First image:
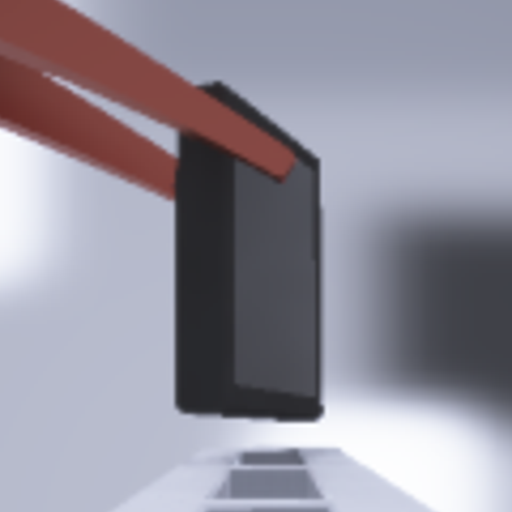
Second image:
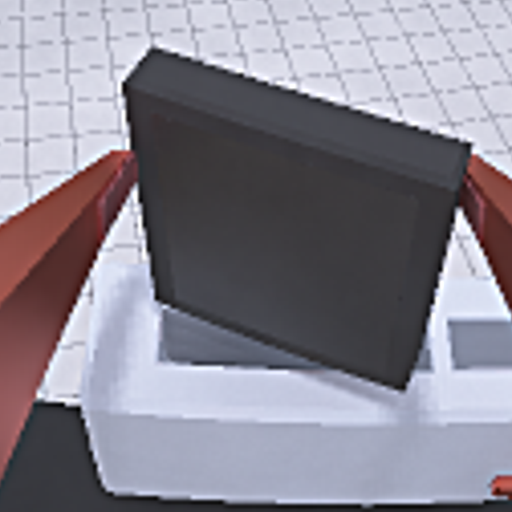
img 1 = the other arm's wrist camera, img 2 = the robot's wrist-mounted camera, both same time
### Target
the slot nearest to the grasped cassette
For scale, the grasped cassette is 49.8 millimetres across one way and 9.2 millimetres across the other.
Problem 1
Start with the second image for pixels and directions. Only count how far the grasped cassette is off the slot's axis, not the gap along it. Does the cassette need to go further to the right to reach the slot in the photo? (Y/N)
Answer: Y

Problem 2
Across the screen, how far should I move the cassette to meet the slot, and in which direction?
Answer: 2.2 mm to the right

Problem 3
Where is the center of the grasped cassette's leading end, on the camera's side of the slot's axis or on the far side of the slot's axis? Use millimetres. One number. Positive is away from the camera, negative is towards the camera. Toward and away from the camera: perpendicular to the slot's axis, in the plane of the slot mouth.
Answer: -2.5

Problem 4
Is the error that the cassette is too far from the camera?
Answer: No

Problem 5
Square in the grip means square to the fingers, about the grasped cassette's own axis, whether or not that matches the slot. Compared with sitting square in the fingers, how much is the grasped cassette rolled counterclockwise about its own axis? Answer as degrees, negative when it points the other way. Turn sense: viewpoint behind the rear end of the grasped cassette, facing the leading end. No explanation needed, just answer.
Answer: -23

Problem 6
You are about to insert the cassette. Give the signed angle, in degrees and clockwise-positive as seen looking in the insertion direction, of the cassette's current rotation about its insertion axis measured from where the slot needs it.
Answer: +23°

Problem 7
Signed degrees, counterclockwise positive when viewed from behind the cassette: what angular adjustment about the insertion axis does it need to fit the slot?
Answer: +23
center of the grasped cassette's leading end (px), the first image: [257, 418]
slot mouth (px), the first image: [269, 455]
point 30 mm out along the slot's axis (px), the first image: [267, 299]
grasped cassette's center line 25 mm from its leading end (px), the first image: [256, 290]
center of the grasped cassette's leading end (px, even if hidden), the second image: [285, 332]
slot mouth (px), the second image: [296, 341]
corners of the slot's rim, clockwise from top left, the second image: [162, 308], [427, 318], [432, 370], [157, 361]
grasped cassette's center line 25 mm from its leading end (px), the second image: [288, 255]
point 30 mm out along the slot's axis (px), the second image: [310, 253]
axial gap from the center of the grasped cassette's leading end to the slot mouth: 7.2 mm
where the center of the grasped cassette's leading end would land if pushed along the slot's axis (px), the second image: [283, 350]
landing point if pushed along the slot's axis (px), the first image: [258, 455]
